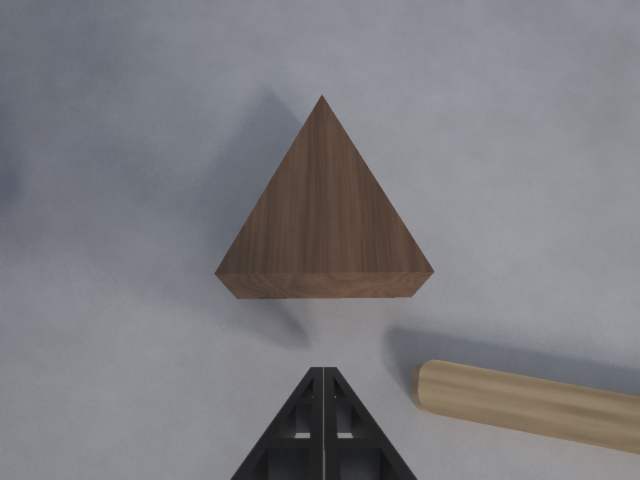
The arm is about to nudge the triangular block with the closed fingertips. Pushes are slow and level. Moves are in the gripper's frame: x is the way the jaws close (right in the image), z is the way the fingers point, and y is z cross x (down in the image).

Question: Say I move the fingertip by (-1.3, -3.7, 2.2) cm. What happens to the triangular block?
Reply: It slides, and turns clockwise by about 10° (seen from above).

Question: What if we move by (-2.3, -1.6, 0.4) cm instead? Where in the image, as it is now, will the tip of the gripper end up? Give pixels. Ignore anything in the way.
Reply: (259, 326)

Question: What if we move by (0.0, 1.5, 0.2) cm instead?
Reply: (323, 409)

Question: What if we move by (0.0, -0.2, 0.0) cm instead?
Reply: (323, 367)
